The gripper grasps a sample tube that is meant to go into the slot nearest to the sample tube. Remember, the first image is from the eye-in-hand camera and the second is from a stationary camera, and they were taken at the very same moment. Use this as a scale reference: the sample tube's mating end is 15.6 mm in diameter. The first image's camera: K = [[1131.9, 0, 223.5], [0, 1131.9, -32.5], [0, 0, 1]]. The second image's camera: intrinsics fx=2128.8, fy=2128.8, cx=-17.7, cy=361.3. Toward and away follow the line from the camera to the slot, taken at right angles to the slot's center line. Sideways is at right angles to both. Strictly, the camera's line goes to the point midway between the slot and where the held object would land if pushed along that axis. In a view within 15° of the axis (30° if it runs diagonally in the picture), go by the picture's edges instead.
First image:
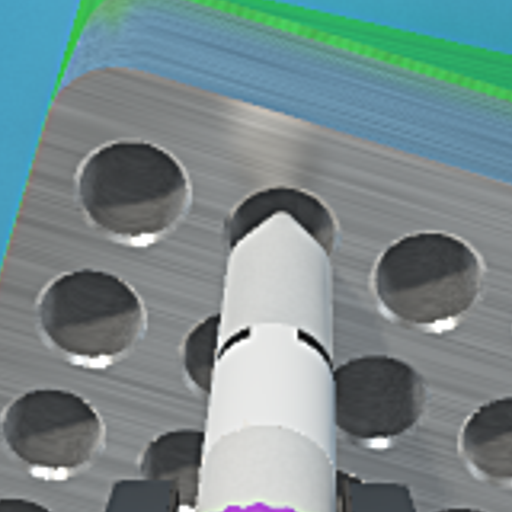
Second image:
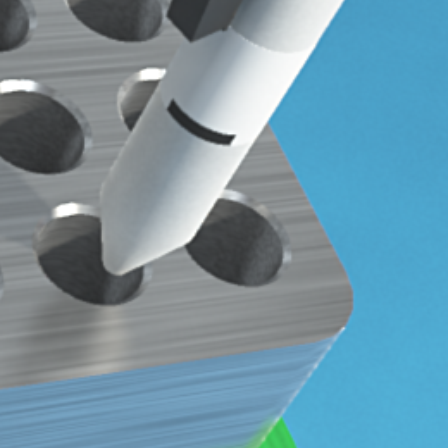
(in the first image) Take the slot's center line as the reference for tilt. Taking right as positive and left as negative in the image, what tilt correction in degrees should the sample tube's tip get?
-2.1°
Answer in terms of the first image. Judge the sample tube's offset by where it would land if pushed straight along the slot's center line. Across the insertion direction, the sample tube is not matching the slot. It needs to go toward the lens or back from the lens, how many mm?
Back from the lens, 4.3 mm.
